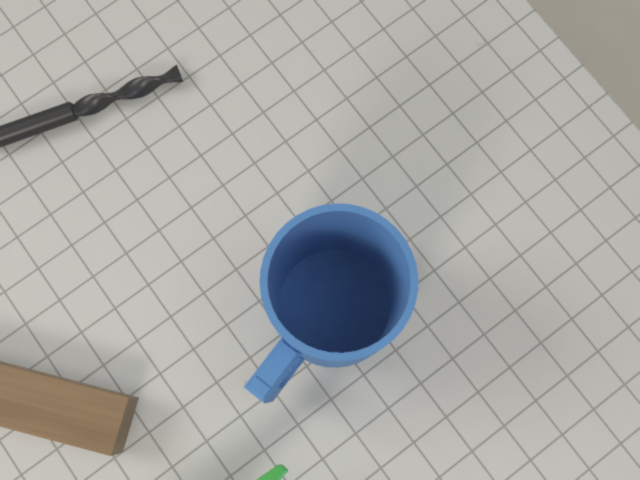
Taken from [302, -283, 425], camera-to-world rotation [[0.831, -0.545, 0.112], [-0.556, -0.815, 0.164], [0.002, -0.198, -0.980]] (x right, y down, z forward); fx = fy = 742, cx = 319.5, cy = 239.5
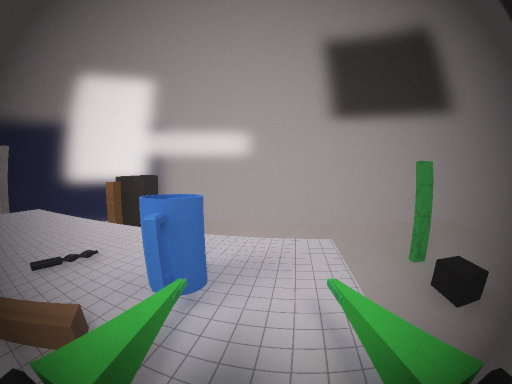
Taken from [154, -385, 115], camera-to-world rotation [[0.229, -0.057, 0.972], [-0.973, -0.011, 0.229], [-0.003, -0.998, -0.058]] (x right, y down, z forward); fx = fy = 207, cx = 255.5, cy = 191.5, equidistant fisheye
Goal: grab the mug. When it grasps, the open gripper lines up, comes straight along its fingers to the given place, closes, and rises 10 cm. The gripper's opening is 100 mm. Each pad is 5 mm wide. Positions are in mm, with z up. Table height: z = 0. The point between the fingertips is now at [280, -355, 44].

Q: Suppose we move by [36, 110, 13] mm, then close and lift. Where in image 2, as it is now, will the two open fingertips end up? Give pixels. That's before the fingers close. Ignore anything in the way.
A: [121, 235] and [205, 241]

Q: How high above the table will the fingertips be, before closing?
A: 56 mm

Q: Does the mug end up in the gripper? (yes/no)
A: yes

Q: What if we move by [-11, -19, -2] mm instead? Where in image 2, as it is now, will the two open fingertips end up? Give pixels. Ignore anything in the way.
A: [204, 296] and [354, 290]

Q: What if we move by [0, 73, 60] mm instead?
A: [113, 195] and [226, 196]
